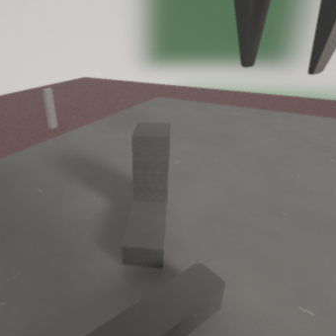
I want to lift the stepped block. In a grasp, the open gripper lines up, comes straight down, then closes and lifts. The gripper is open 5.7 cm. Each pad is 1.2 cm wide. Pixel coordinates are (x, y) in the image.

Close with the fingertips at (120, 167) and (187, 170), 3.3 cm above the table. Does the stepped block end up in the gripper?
Yes.
